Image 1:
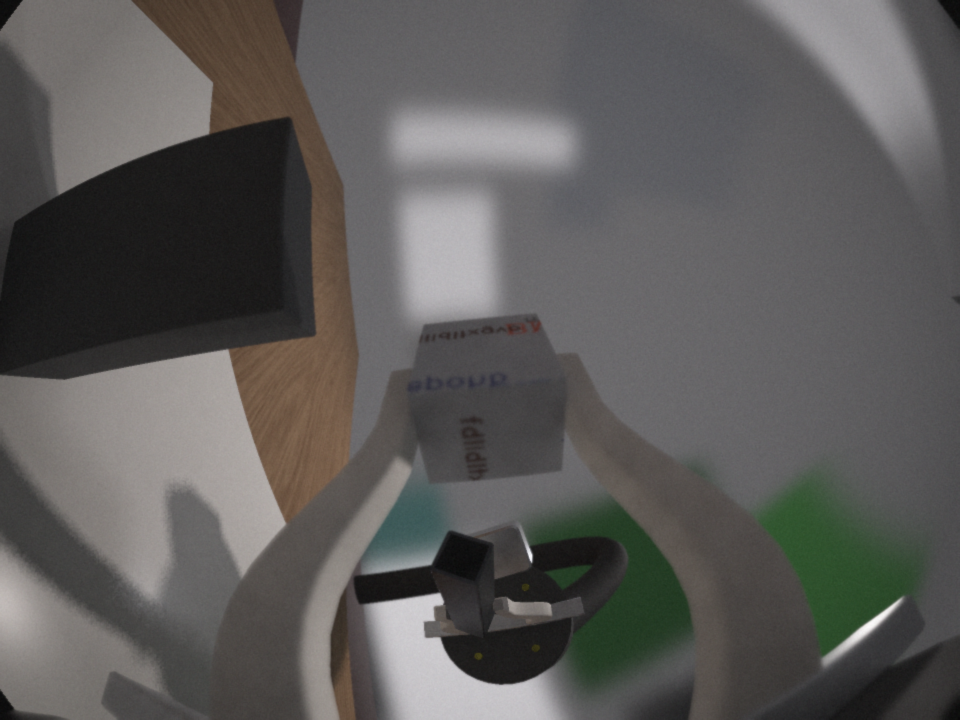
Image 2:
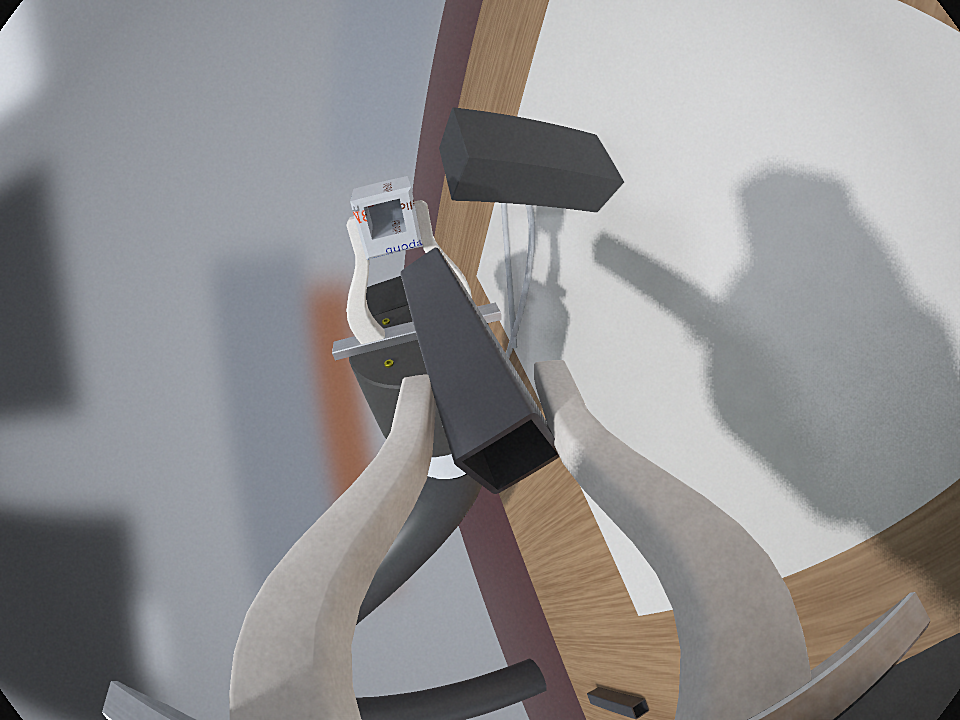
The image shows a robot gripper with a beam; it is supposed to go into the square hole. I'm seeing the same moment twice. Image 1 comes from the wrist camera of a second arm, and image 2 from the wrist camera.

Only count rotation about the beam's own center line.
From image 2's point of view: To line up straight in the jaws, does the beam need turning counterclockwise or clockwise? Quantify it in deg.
24° clockwise
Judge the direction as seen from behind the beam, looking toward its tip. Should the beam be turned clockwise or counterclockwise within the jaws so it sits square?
Clockwise
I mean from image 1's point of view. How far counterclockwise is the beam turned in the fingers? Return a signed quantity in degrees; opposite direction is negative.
-24
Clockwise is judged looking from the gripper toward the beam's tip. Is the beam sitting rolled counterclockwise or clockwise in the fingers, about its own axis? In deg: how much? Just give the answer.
24° counterclockwise
